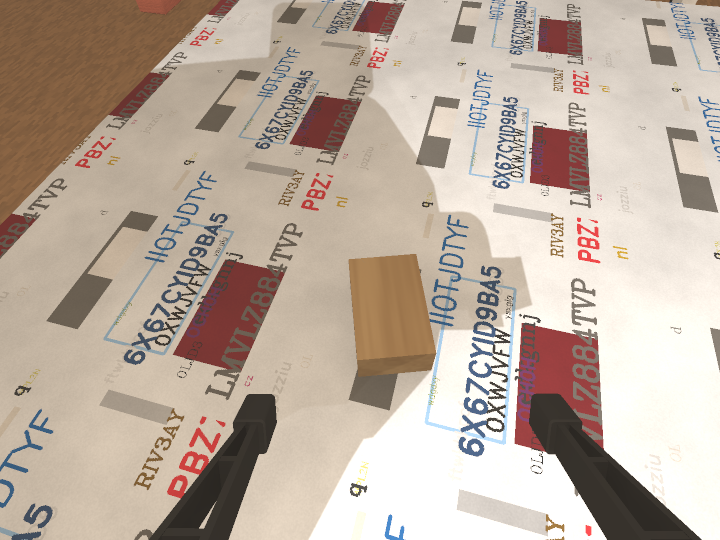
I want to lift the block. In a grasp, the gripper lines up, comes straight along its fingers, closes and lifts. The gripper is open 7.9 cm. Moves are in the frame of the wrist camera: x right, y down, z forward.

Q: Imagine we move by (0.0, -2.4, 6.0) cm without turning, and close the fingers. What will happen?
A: It's held firmly, and lifts cleanly.

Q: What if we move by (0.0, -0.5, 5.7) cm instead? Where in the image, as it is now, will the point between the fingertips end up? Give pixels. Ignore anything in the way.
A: (389, 356)

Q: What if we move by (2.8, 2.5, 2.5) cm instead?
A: (469, 455)

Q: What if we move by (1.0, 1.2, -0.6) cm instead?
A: (438, 456)
